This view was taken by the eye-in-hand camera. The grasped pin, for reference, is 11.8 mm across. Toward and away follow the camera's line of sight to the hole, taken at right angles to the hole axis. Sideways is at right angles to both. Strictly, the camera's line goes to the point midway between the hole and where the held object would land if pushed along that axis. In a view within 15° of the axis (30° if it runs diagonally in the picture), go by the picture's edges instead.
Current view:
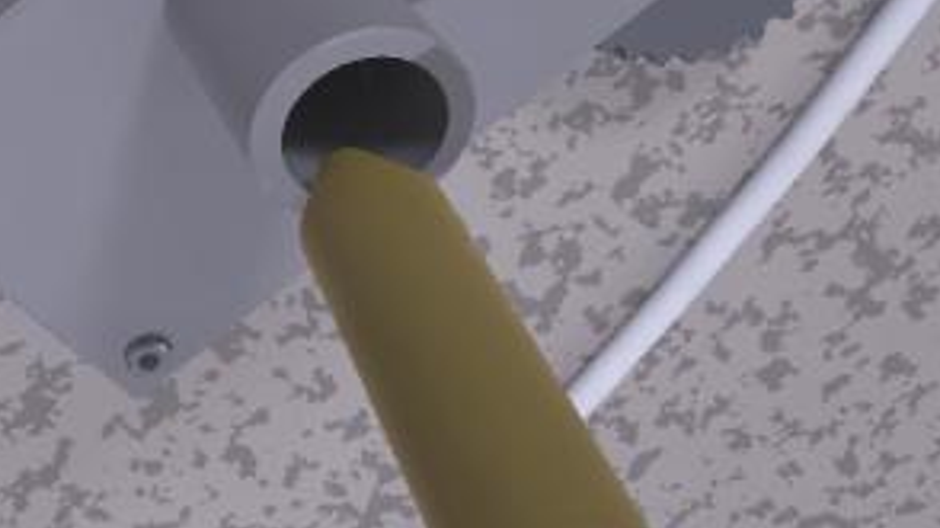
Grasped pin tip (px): (345, 170)
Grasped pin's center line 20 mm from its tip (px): (436, 342)
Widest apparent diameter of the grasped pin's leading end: 57 px
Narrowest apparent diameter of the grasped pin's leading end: 44 px
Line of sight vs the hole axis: 42.5°
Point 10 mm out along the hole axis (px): (422, 206)

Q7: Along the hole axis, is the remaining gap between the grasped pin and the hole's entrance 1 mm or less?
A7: Yes
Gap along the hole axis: 0.4 mm
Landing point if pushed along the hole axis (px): (343, 168)
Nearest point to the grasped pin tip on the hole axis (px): (367, 133)

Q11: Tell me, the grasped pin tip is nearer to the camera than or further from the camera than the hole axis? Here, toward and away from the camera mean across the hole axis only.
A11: Further

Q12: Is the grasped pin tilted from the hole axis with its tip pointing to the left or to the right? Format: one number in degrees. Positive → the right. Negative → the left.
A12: 5.0

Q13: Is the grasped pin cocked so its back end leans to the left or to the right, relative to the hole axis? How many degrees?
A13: 5.0° left
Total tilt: 6.0°
